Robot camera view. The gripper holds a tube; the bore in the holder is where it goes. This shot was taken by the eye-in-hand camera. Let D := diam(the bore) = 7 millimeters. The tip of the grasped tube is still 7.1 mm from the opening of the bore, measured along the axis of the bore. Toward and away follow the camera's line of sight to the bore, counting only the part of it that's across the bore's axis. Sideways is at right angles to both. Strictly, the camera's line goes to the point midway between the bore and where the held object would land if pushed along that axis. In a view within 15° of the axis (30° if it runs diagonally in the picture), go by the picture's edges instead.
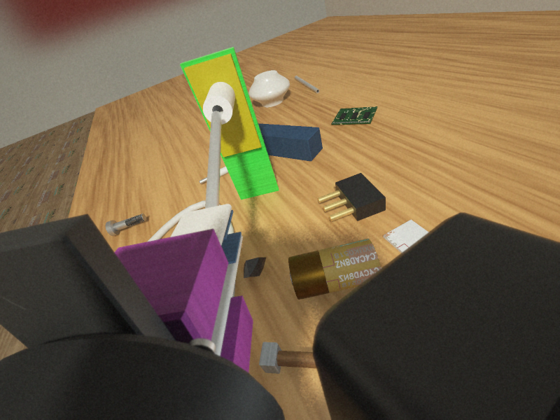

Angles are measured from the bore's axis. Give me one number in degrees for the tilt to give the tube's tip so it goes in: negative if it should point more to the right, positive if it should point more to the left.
-7°

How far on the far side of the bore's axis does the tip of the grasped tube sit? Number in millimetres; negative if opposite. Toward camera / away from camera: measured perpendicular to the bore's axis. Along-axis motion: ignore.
0

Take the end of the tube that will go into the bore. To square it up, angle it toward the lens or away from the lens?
Away from the lens

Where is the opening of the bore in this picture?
(217, 110)

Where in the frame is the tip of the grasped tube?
(216, 115)

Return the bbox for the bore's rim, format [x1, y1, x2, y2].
[212, 105, 223, 115]

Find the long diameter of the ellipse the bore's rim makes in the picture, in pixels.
12

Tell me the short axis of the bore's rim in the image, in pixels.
10

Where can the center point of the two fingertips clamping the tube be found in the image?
(213, 226)

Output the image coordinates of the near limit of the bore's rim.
(219, 105)

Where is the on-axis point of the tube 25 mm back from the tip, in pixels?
(215, 140)

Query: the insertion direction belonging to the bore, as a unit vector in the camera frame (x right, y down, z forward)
[-0.06, -0.65, 0.76]

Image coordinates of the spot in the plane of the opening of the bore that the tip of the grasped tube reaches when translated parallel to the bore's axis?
(217, 111)

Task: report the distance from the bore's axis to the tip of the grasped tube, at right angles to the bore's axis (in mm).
0
